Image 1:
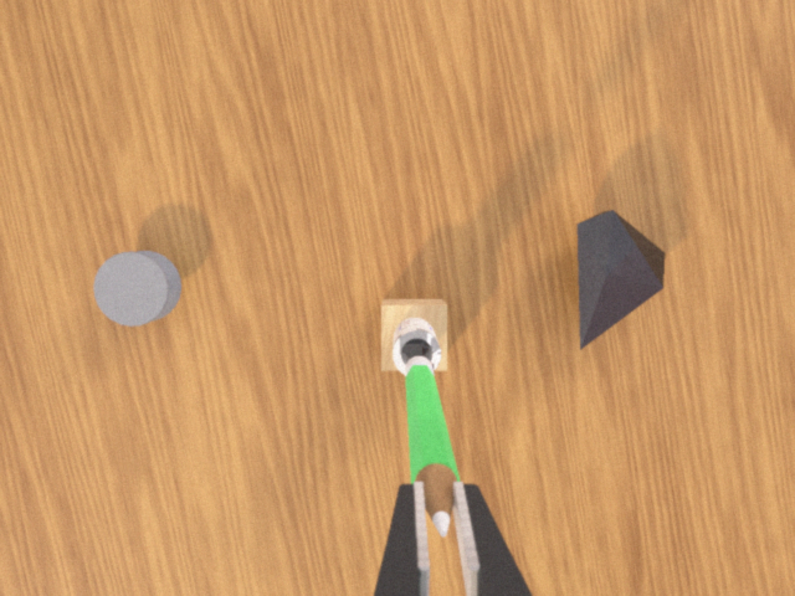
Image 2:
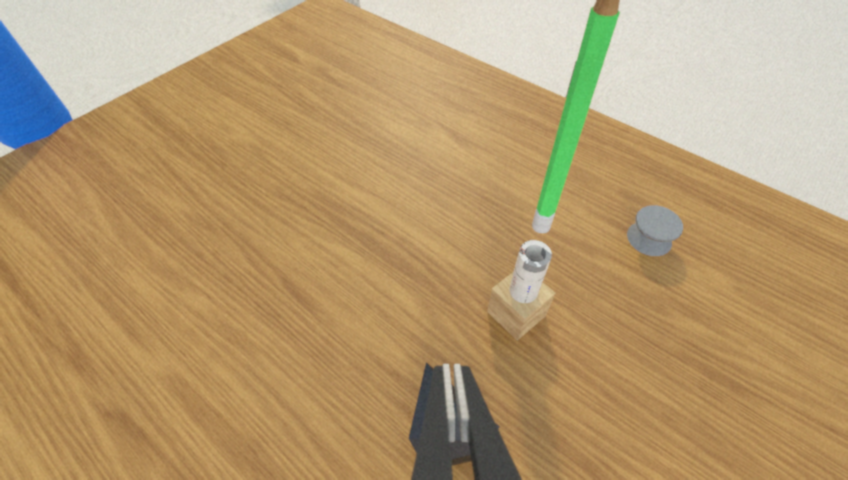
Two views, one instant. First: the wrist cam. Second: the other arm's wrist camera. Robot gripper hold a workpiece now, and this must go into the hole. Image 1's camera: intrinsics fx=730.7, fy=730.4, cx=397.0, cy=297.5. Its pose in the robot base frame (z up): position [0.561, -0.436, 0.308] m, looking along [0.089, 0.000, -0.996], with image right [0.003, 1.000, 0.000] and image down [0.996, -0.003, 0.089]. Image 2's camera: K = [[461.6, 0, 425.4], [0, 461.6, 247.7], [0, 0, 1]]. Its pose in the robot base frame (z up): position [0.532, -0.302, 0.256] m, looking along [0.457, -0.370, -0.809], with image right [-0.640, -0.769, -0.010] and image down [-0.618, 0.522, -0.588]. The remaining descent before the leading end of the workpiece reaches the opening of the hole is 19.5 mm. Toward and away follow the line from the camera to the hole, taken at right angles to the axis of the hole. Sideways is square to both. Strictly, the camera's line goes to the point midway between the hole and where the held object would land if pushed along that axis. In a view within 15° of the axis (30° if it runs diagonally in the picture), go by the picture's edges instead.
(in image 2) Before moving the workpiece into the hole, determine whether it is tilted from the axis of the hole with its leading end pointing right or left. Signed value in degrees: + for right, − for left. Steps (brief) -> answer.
Leading end at [540, 227]
50 mm back along its center line: [564, 146]
If it were straight, that would be at [565, 146]
The difference has a component of 0.7 px left
At about 2.66 px/mm, that's 0.7 / 2.66 = 0.3 mm
Its tail end leans asin(0.3 / 50) = 0° that way
Answer: 0
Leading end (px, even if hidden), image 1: [418, 369]
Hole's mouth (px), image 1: [416, 354]
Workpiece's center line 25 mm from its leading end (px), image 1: [421, 386]
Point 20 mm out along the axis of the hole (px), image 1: [418, 364]
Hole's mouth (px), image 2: [535, 253]
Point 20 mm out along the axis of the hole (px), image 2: [543, 228]
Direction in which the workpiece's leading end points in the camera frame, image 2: [0.01, 0.59, 0.81]
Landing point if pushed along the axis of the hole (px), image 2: [533, 251]
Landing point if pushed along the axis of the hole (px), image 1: [416, 358]
